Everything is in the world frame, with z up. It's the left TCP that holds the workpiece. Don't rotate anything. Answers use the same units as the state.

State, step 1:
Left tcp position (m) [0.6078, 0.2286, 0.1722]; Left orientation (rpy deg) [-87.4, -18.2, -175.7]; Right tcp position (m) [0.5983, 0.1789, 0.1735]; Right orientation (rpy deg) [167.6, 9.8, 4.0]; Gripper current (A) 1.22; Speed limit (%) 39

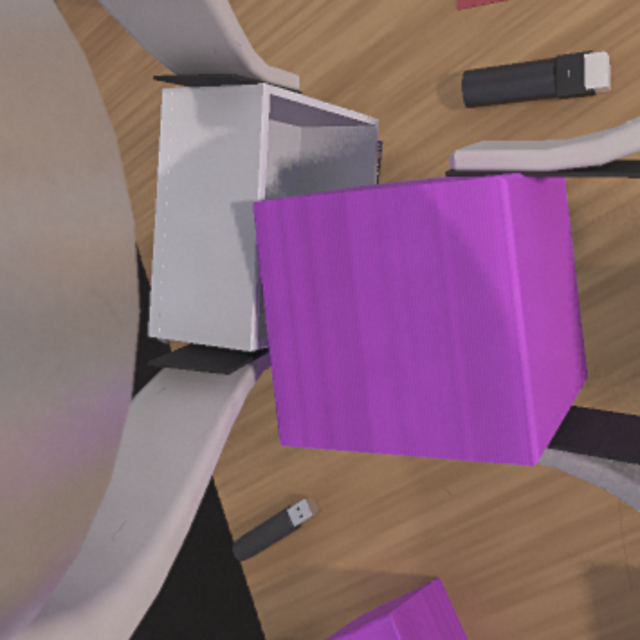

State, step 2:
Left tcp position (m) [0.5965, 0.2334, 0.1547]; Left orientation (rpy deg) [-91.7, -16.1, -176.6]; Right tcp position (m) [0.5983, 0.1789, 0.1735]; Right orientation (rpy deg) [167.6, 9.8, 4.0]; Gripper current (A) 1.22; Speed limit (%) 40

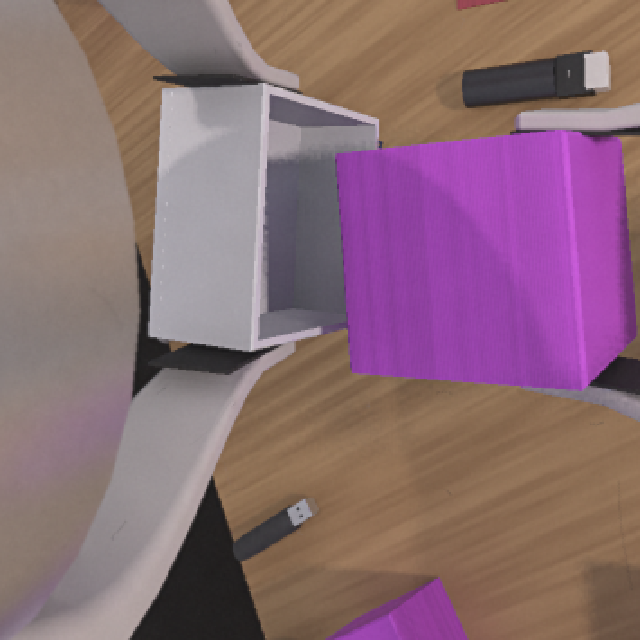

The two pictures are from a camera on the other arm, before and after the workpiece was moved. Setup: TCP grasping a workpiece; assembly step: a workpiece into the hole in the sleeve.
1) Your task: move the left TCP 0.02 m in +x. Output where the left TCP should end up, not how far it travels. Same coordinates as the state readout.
[0.6165, 0.2334, 0.1547]
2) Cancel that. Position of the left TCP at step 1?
[0.6078, 0.2286, 0.1722]
